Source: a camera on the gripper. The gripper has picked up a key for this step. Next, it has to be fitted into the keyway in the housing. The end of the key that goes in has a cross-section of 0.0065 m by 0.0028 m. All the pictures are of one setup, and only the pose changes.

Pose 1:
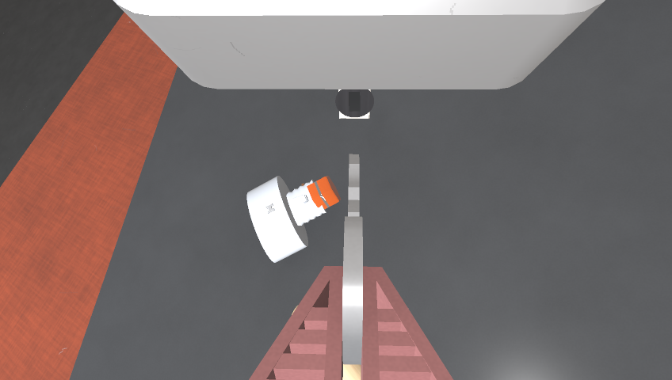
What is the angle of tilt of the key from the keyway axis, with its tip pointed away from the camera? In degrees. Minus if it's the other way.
0

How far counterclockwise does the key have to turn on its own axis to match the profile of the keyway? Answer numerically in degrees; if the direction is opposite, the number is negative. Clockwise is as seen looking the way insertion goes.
0

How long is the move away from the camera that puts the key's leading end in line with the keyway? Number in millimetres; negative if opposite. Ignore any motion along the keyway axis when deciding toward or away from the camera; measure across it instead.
0.0
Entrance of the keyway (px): (354,101)

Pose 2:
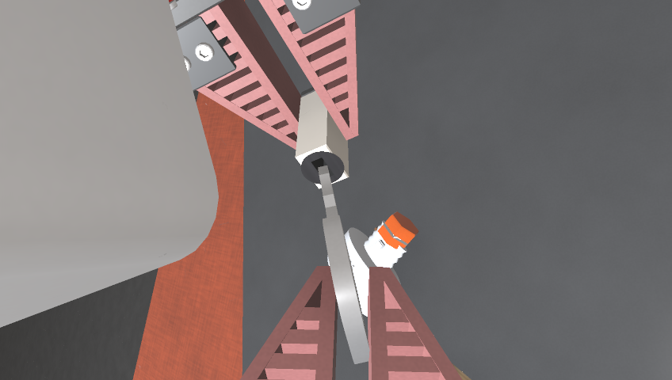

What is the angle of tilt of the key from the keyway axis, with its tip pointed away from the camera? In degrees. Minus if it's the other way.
+5

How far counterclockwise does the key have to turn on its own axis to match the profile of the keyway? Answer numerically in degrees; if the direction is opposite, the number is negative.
+18

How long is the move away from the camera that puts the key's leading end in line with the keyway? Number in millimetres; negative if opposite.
+0.1
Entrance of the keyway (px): (322,168)

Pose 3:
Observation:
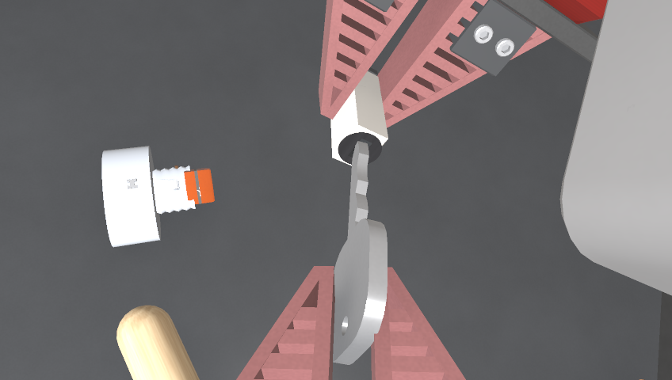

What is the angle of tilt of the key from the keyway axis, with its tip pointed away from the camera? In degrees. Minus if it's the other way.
-4

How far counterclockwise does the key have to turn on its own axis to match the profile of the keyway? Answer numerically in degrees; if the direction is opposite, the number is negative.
-13

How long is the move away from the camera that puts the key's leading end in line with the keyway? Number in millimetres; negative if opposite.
+4.1
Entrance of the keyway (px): (359,149)

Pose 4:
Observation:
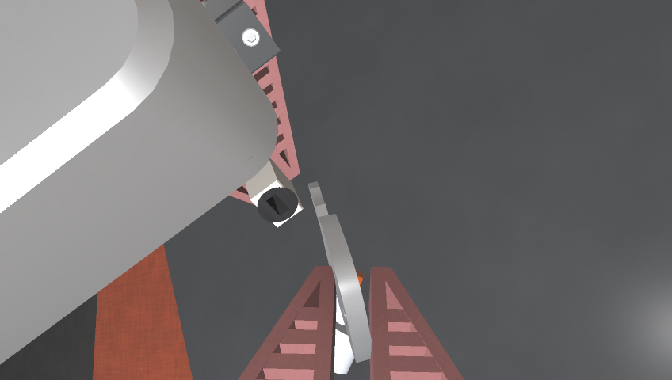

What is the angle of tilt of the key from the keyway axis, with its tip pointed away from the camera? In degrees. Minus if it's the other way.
+2

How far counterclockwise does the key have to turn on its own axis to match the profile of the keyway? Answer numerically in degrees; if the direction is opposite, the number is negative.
+23

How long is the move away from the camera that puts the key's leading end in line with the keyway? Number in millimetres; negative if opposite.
+3.6
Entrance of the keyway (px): (277,205)
